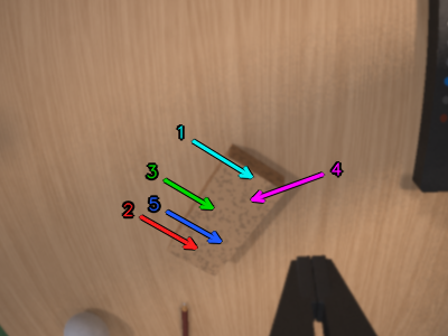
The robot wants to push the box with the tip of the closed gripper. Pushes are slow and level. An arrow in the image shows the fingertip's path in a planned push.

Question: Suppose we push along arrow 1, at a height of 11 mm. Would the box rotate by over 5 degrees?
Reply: Yes
